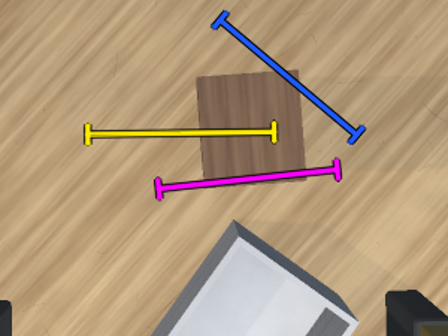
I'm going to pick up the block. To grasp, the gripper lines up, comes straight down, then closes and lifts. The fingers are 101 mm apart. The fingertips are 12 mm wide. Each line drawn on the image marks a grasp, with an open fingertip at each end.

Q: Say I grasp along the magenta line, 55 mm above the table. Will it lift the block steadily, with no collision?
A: Yes
